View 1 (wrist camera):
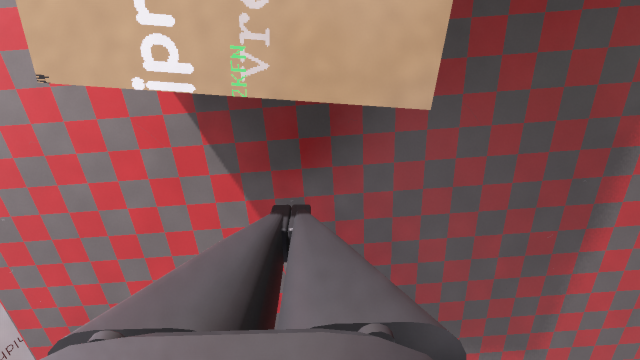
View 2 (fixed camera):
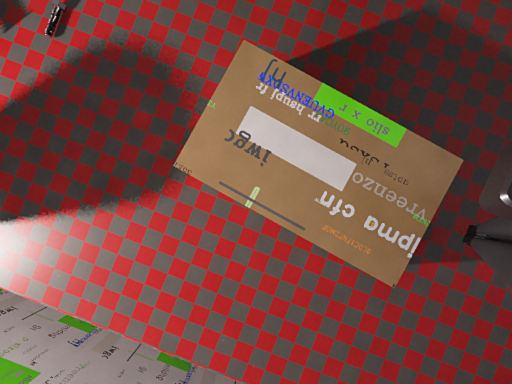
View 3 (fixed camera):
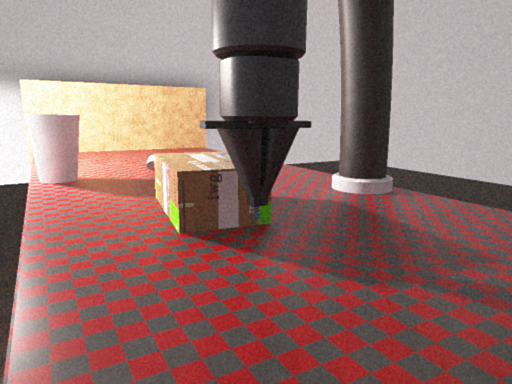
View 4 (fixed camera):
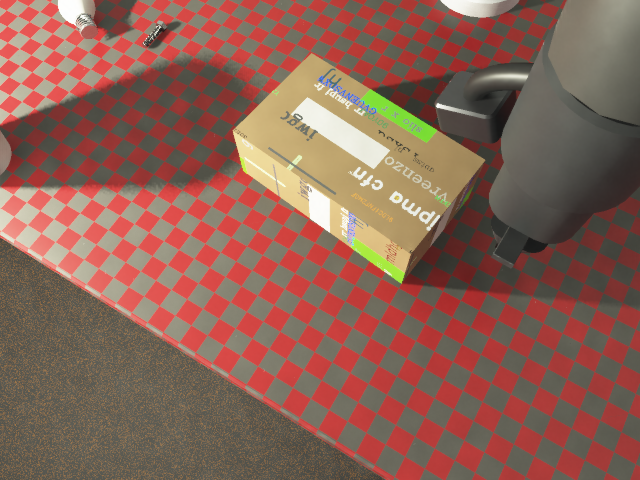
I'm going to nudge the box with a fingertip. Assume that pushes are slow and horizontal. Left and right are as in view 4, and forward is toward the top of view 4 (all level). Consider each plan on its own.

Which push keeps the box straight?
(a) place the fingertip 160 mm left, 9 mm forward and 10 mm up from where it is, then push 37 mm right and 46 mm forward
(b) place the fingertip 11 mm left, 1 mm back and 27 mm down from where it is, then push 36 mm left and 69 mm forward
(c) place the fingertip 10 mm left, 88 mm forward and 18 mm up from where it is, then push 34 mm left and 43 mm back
(a)

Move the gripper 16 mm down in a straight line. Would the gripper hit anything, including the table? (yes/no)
no

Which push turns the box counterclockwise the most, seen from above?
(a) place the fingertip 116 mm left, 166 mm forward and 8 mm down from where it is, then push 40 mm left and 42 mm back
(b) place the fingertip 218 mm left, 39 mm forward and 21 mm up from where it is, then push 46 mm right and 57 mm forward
(a)
